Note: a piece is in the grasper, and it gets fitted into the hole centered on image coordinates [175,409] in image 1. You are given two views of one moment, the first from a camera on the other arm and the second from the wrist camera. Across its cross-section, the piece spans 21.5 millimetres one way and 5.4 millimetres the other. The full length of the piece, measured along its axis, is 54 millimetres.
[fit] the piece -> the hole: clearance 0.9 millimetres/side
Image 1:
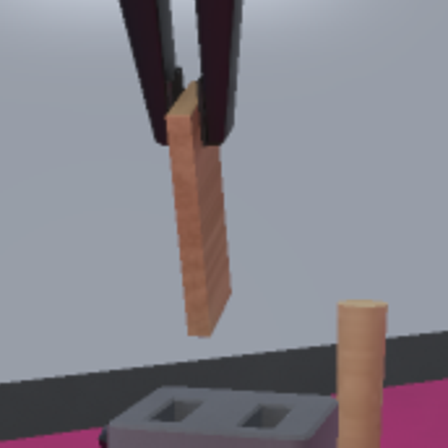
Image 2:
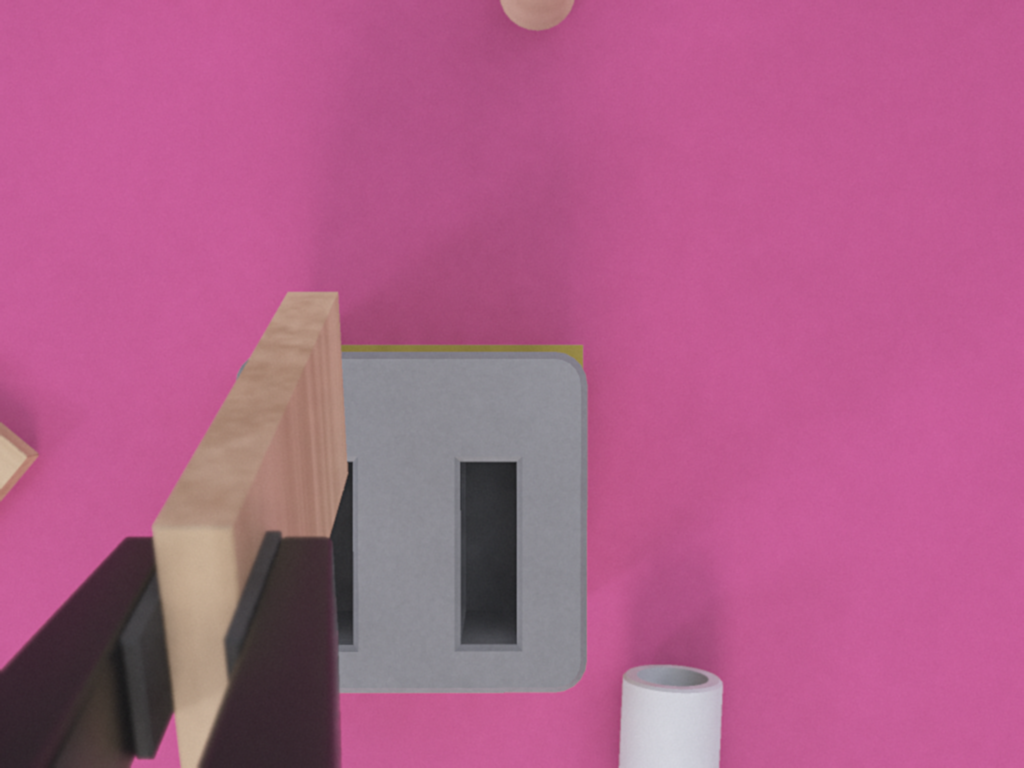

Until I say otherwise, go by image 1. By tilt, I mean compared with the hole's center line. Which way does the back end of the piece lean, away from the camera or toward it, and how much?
Toward the camera, 19 degrees.
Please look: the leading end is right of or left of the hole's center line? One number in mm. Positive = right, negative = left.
+7.8
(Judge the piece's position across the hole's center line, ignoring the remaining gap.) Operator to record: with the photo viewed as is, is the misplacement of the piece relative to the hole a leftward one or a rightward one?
Rightward
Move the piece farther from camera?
No
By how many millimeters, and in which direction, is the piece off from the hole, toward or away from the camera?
20.5 mm away from the camera
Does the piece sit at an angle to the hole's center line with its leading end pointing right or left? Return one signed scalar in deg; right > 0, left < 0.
+5
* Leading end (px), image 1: (210, 314)
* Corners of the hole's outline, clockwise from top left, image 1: (145, 419), (174, 398), (204, 400), (177, 421)
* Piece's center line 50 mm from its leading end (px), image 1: (191, 114)
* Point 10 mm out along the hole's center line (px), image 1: (175, 365)
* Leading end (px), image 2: (318, 384)
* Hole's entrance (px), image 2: (324, 554)
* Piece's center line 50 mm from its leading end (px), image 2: (218, 634)
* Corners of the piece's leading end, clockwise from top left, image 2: (288, 291), (338, 291), (348, 472), (300, 472)
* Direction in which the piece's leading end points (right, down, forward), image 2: [0.00, -0.36, 0.93]
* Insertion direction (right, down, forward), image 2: [0.00, -0.02, 1.00]
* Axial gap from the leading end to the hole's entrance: 18.4 mm
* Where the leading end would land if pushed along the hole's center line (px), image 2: (341, 381)
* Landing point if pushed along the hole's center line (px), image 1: (209, 391)
